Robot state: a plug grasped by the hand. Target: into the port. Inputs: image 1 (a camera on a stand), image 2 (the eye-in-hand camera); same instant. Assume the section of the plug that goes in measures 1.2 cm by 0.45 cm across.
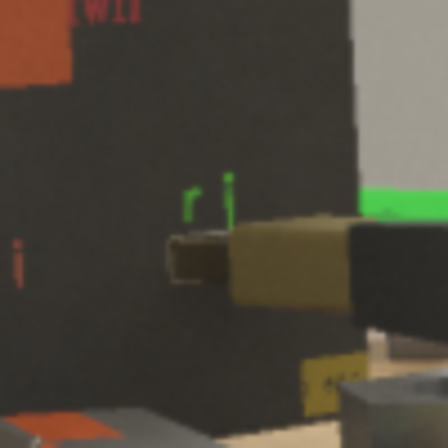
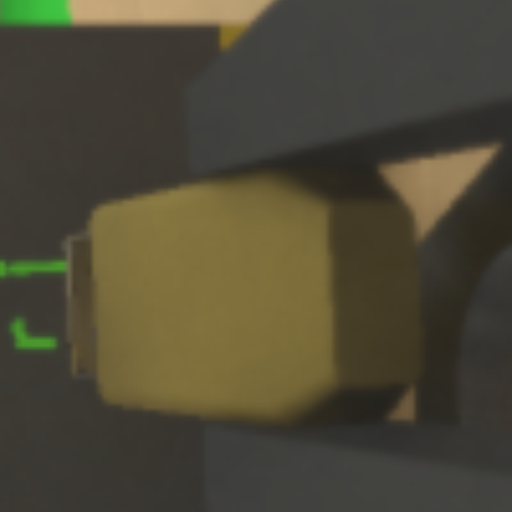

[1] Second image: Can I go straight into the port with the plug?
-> Yes. It's lined up and straight, so slide it straight in.
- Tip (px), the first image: x=210, y=255
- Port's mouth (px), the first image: x=209, y=255
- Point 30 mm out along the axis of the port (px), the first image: x=383, y=266
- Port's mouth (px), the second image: x=98, y=306
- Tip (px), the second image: x=98, y=305
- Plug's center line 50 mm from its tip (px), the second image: x=358, y=294
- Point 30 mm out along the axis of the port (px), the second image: x=230, y=300
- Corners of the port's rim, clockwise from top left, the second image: x=69, y=239, x=118, y=238, x=125, y=372, x=76, y=374
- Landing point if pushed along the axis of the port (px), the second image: x=98, y=305
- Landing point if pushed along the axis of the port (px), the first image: x=209, y=255
